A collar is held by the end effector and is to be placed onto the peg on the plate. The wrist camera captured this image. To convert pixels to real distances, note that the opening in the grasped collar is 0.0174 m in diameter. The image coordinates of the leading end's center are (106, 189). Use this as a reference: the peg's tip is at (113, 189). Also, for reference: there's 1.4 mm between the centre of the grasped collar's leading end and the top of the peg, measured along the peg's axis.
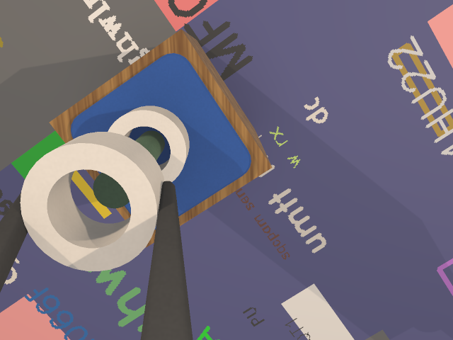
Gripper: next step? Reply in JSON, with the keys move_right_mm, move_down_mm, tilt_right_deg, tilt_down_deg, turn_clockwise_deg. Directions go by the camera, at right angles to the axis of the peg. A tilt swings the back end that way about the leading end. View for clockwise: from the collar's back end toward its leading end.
{"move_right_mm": 1.1, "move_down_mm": 0.4, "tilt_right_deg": 0, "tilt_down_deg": 0, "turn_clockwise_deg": 0}
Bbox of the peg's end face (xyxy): [93, 170, 133, 208]
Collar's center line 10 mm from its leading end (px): (94, 203)
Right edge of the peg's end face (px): (133, 189)
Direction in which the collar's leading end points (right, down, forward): [-0.01, -0.25, 0.97]
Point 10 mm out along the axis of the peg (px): (101, 203)
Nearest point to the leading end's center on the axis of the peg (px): (111, 191)
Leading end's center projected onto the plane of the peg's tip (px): (108, 188)
